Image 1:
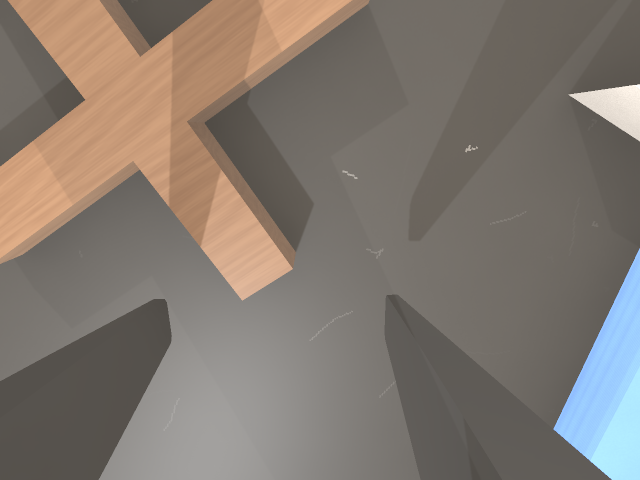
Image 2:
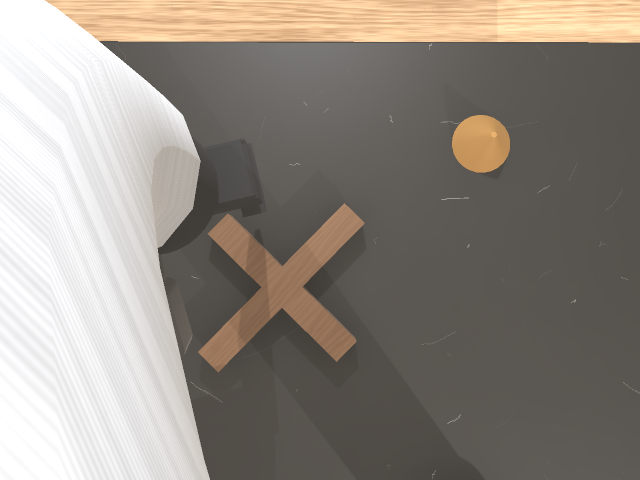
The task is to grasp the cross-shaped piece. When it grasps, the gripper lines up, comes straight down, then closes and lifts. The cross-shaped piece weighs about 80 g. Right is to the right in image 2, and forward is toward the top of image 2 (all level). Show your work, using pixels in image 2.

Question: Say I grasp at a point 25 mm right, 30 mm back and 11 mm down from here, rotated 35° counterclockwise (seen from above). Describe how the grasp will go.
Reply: Open fingertips: (209, 286) and (272, 215)
Their height above the table: 16 mm
Way in: clear.
The fingers overlap it by 4 mm from their tips.
Width at the pads: 23 mm
Once gripped, the pads press on it head-on.
Weight: about 80 g
Center of mass: (282, 286), 44 mm horizontally from the middle of where it's gripped
The pads can hold that.
Answer: It's held firmly, and lifts cleanly.
